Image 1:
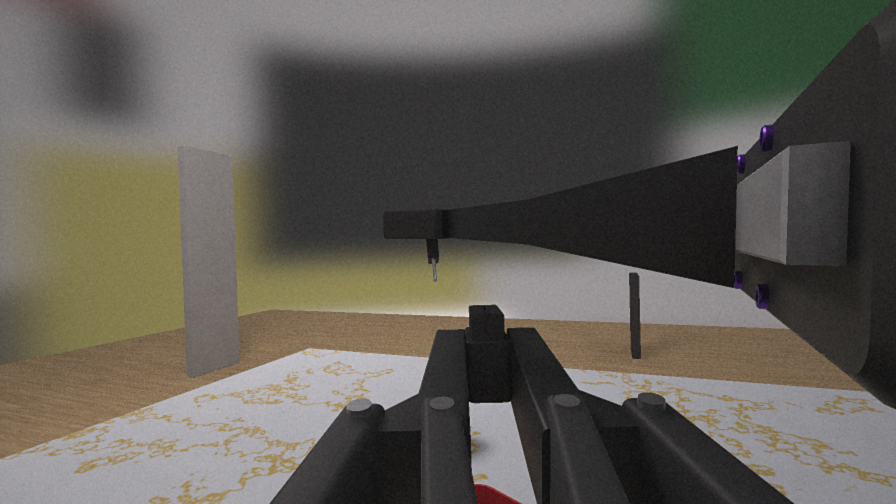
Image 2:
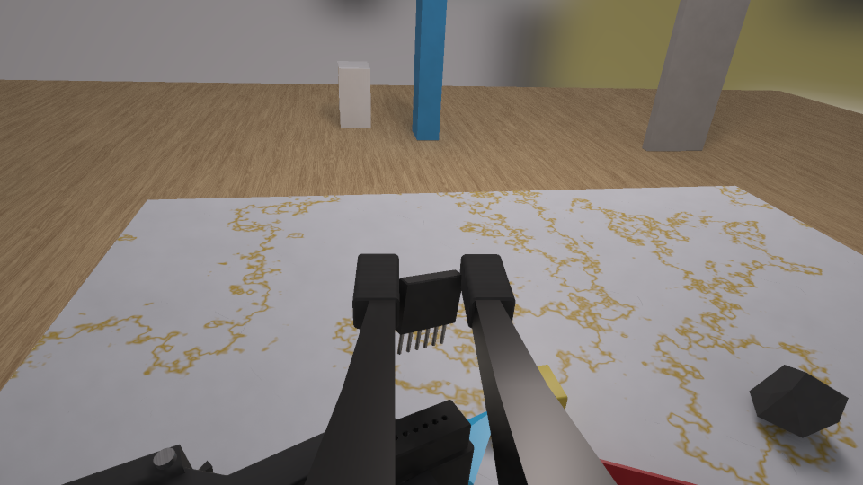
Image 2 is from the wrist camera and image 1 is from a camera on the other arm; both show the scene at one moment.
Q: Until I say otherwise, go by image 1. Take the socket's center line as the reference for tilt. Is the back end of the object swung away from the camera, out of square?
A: Yes

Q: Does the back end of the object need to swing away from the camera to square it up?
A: No

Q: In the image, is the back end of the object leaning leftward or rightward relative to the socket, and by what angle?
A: Leftward, 4°

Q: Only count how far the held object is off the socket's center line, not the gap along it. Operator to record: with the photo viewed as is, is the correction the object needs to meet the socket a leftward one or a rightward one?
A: Rightward

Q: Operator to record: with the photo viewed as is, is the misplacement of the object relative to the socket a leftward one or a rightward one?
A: Leftward

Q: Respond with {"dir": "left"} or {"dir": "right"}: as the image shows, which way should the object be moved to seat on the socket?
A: {"dir": "right"}

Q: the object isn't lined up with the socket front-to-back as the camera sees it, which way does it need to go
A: forward, toward the camera

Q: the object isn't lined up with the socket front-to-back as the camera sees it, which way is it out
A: back, away from the camera
